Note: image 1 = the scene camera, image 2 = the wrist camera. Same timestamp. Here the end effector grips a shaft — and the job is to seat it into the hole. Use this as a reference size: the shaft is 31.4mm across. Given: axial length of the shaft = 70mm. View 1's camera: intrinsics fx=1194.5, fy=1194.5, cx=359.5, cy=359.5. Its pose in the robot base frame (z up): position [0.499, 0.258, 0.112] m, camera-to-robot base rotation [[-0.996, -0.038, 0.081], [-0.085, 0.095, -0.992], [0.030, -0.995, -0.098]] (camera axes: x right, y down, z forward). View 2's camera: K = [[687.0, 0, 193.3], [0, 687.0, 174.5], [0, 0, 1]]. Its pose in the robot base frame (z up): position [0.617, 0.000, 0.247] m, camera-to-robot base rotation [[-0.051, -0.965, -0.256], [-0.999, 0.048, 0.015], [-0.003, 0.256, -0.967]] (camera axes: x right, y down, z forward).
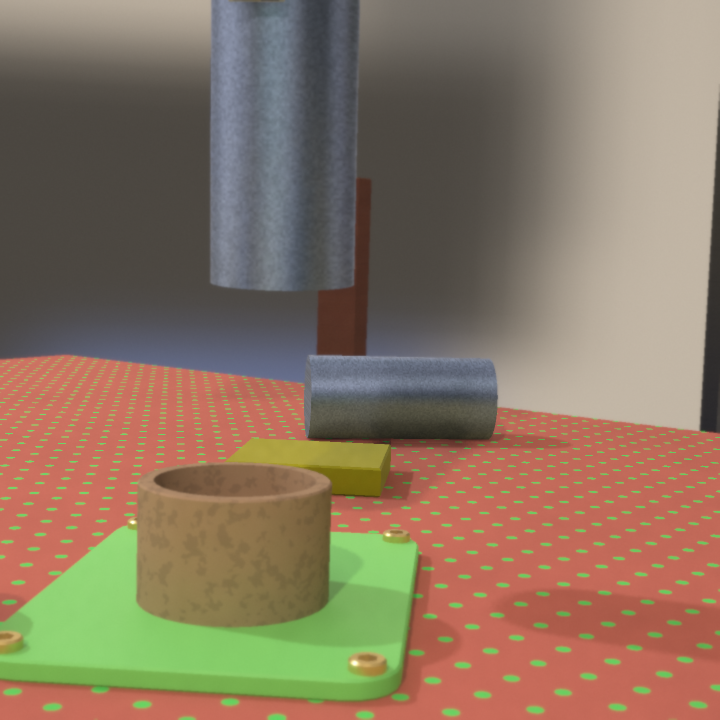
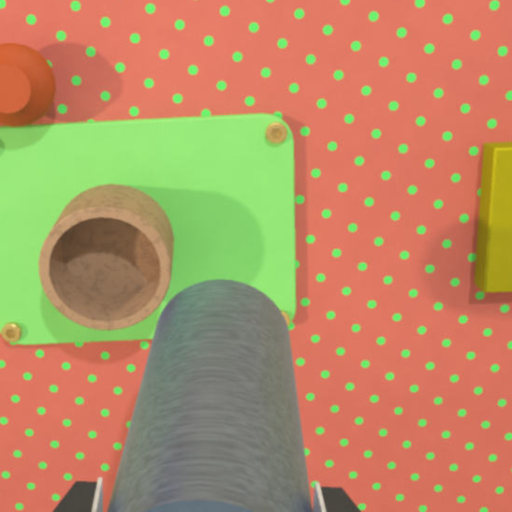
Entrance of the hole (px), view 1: x=235, y=479
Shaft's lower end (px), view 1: x=282, y=282
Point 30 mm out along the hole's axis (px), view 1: x=238, y=327
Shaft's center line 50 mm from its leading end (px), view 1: x=285, y=48
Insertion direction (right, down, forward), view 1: [-0.03, 0.99, 0.10]
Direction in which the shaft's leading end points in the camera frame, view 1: [-0.02, 0.99, 0.17]
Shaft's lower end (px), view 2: x=221, y=342
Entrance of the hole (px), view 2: x=104, y=270
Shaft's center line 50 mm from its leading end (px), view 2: x=211, y=494
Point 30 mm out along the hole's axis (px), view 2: x=89, y=318
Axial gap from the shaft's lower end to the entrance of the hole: 37.7 mm
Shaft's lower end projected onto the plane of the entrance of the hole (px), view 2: x=217, y=276
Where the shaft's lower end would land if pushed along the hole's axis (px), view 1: x=278, y=452
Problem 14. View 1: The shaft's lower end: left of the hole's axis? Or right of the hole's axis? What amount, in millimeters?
Right, 8.8 mm
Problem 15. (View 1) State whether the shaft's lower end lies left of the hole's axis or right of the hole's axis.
Right
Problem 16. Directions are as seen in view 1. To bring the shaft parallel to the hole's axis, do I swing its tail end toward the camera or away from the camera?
Away
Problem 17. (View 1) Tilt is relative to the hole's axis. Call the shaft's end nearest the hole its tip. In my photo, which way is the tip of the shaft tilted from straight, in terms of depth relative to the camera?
Away from the camera
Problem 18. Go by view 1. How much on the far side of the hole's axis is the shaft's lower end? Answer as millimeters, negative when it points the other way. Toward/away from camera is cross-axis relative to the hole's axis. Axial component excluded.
30.7
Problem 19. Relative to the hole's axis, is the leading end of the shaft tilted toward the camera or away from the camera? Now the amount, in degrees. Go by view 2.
Toward, 1°
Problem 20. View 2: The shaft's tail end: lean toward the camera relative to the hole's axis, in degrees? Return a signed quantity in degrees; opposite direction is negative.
-1
